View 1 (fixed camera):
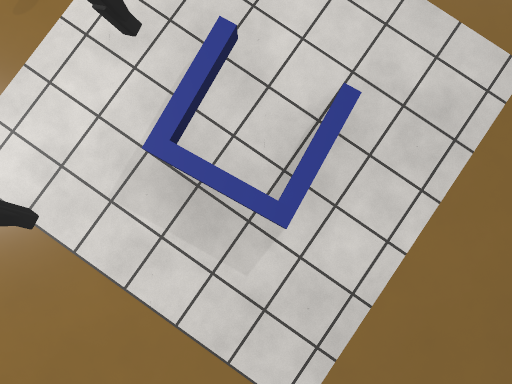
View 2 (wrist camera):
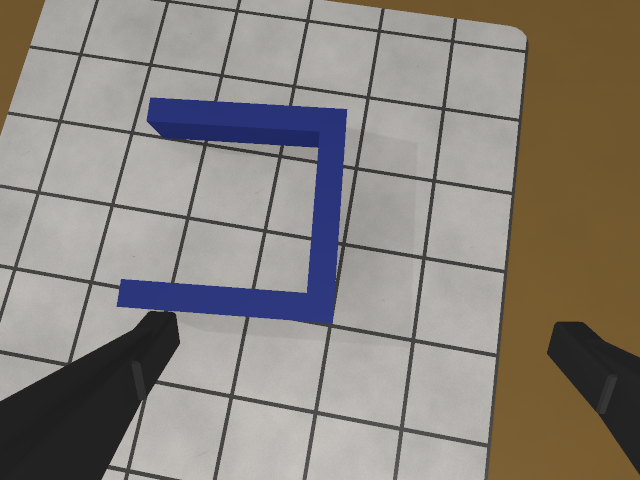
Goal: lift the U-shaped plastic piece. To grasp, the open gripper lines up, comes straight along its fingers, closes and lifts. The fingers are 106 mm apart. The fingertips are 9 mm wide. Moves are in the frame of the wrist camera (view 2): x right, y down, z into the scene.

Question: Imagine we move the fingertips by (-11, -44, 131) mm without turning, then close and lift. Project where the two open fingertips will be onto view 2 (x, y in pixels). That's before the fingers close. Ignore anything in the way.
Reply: (238, 211) and (405, 214)

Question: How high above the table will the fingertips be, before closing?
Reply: 13 mm

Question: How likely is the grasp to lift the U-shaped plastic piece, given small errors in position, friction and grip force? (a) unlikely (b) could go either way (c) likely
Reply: c
